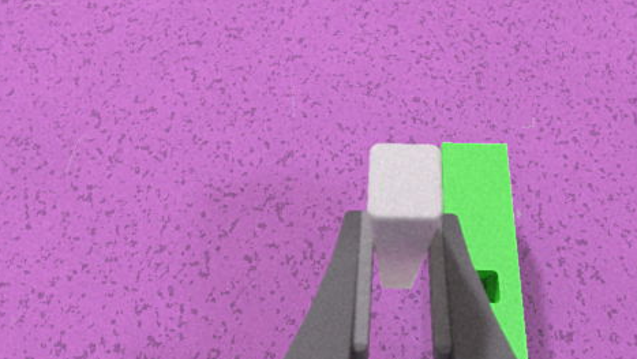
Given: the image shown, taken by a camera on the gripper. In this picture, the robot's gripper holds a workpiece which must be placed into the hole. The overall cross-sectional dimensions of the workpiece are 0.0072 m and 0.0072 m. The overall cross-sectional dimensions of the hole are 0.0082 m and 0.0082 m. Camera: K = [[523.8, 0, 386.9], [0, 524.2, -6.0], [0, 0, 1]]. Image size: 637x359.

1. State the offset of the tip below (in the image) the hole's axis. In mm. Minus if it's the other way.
0

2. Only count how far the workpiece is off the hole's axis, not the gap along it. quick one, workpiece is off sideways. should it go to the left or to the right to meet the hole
to the right

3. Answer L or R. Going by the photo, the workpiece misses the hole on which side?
L

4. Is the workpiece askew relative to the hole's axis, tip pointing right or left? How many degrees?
0°

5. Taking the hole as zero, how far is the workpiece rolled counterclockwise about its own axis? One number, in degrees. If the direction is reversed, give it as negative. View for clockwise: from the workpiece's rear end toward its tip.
0

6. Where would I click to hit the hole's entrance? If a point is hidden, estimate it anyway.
(484,286)

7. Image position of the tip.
(396,270)

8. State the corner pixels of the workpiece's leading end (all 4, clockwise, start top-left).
(381,252), (412,253), (412,289), (380,288)

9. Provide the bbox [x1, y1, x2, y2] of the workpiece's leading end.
[380, 252, 412, 289]

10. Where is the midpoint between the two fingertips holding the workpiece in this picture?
(401,220)

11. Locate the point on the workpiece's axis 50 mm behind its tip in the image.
(400,233)

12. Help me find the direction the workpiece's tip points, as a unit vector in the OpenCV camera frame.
[0.01, 0.55, 0.84]

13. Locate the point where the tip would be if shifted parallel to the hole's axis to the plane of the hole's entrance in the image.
(395,284)
